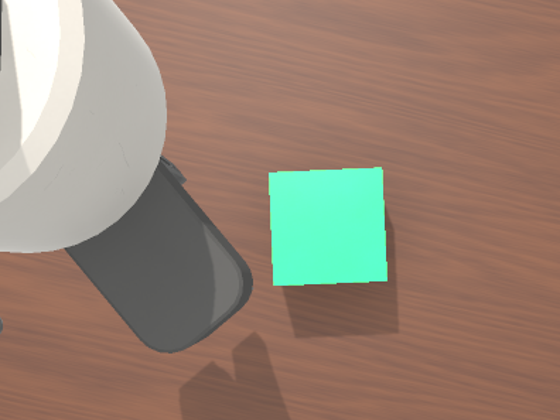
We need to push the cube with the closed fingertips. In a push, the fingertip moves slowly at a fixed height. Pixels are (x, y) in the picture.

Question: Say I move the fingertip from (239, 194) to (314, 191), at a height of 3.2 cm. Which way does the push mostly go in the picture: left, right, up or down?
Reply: right

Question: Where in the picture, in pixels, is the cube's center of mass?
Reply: (328, 229)

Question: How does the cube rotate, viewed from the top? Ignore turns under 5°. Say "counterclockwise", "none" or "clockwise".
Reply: clockwise
